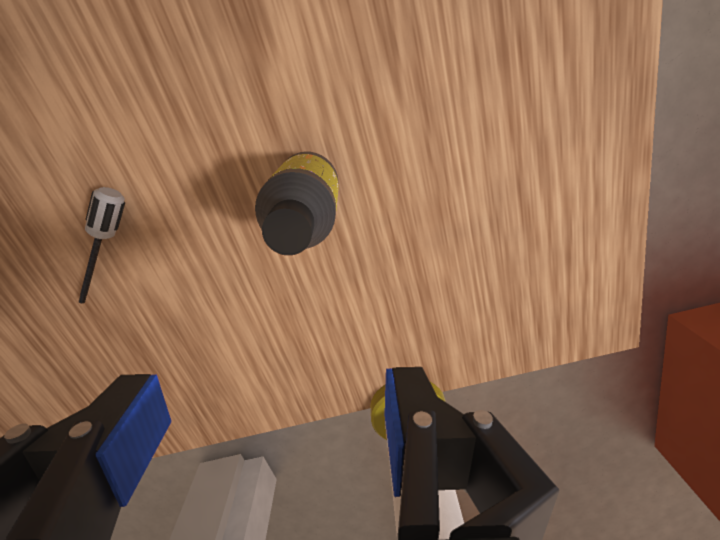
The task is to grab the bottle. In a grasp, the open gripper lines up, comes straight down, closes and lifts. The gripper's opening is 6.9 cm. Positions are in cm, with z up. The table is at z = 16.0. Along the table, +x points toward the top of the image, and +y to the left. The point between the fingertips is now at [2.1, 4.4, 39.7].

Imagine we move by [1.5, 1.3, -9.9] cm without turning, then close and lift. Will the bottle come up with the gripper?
No

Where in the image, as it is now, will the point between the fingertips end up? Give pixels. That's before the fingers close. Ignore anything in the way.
[281, 238]

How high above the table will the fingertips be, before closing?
13.8 cm

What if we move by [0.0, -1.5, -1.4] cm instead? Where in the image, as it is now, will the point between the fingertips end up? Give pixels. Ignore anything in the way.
[324, 364]

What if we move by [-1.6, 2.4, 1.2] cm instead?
[193, 464]

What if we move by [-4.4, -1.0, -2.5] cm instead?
[320, 428]

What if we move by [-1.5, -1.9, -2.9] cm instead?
[338, 368]

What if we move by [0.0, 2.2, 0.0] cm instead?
[206, 396]

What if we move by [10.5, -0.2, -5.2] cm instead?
[278, 26]

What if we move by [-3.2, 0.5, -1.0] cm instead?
[275, 440]
